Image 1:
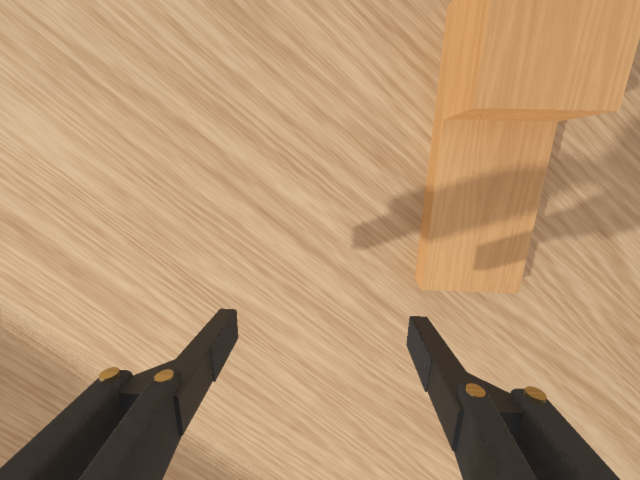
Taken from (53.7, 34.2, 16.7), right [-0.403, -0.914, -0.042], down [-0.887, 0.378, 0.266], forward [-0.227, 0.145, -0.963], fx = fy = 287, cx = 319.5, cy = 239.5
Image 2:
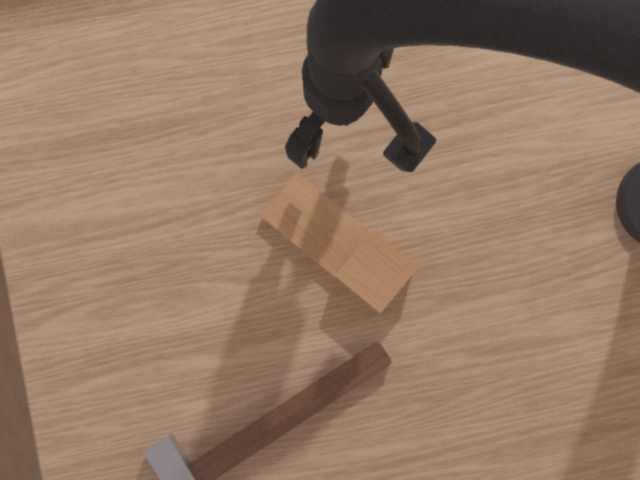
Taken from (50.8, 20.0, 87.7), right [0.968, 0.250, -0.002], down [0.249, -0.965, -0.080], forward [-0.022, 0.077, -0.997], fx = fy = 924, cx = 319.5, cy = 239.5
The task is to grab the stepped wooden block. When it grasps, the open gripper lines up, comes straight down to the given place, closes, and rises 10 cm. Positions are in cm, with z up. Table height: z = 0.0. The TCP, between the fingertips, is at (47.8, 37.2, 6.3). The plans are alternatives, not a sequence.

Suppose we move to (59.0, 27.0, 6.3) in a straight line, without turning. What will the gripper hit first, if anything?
Nothing

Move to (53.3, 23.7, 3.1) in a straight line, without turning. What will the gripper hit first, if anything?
The stepped wooden block

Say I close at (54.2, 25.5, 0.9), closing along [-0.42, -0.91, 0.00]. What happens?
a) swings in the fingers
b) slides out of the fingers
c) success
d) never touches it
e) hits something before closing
c
